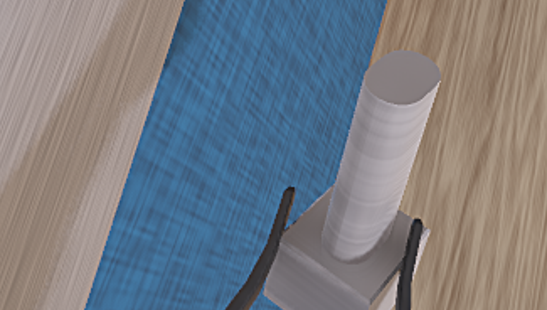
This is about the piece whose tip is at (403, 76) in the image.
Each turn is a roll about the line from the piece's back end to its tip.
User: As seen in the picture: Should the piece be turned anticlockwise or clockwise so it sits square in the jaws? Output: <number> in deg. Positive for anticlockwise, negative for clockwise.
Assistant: 24
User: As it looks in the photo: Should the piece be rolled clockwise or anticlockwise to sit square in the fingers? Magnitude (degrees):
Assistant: 24° anticlockwise
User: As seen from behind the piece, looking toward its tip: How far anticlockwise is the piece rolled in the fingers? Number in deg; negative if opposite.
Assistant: 24
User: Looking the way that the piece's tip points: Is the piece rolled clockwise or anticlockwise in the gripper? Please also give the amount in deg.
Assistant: 24° anticlockwise
